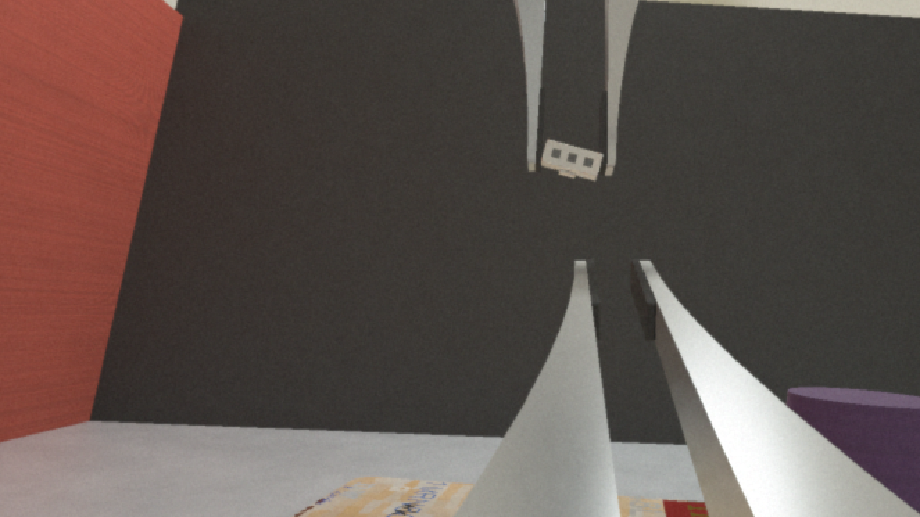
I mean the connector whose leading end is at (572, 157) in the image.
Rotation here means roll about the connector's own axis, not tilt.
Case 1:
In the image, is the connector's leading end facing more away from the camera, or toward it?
toward

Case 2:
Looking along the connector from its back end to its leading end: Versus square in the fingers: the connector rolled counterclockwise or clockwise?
counterclockwise
